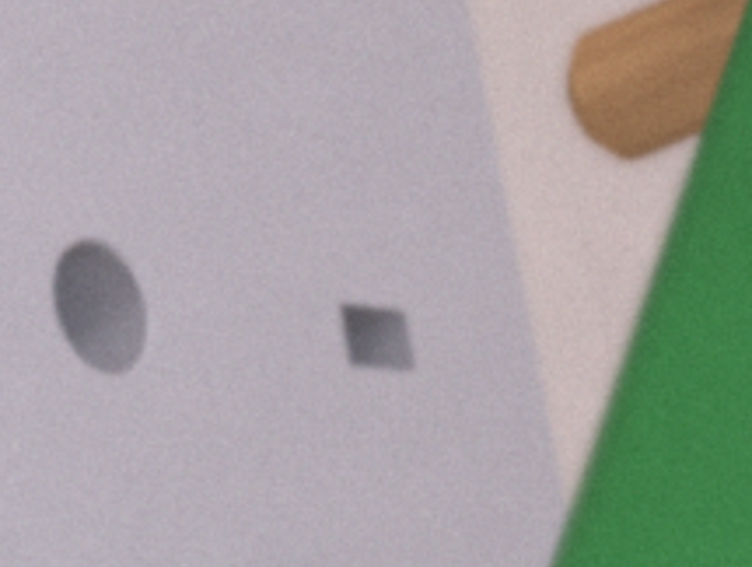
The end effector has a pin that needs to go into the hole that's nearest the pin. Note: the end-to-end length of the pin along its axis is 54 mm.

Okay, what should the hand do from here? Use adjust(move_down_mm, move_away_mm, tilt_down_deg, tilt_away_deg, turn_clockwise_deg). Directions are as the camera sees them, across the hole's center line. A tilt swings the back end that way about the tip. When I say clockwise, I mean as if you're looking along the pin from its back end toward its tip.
adjust(0.0, 0.1, 0, 0, 0)
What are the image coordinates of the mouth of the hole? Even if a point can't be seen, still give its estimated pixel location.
(104,306)
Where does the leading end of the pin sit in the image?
(594,103)
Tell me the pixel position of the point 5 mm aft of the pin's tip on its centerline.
(679,67)
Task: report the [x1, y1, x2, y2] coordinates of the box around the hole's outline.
[56, 241, 150, 372]
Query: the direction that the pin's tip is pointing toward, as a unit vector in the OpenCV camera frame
[-0.84, 0.39, 0.36]
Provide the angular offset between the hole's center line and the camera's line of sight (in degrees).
51°
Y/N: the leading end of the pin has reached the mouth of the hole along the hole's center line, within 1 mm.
no
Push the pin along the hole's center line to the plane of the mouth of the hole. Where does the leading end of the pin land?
(103,307)
